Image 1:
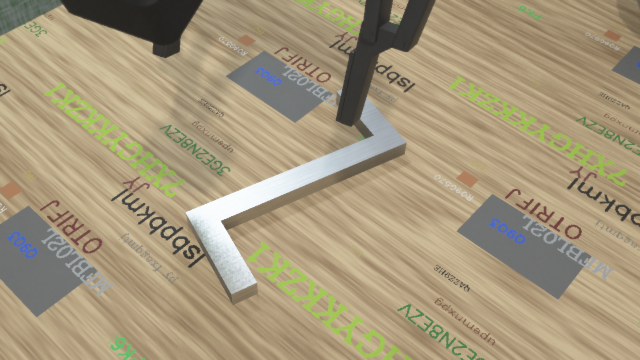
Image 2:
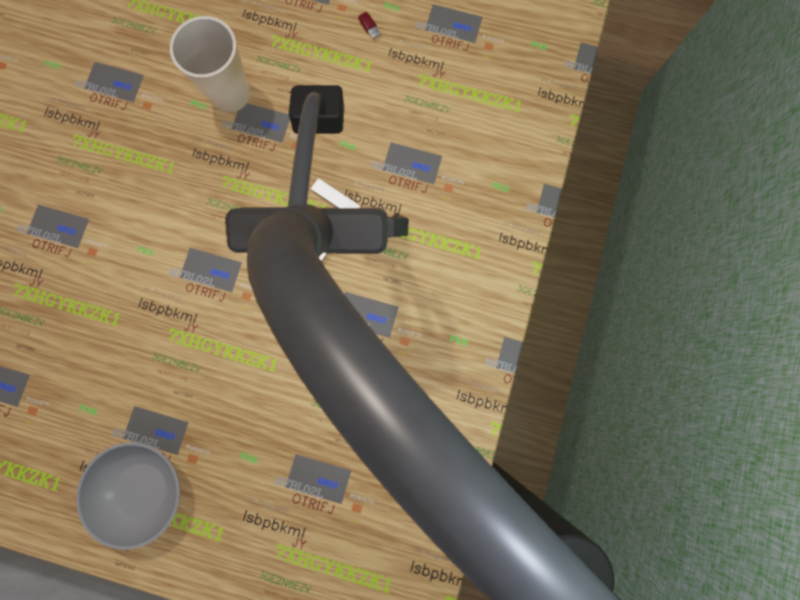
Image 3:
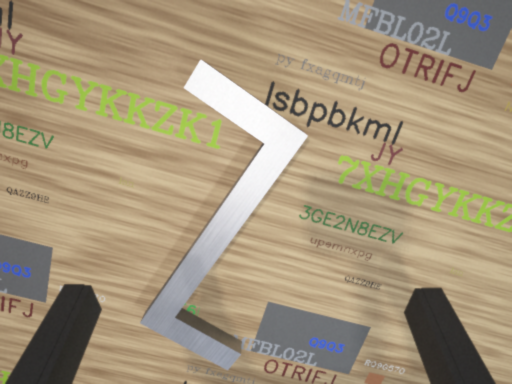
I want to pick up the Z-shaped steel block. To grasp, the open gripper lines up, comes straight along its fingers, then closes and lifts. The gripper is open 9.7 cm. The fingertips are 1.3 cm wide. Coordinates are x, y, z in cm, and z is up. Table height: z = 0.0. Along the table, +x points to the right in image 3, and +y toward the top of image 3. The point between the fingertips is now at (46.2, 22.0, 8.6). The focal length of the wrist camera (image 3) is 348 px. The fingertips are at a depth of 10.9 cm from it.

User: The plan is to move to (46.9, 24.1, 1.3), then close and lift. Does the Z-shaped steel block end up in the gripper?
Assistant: No
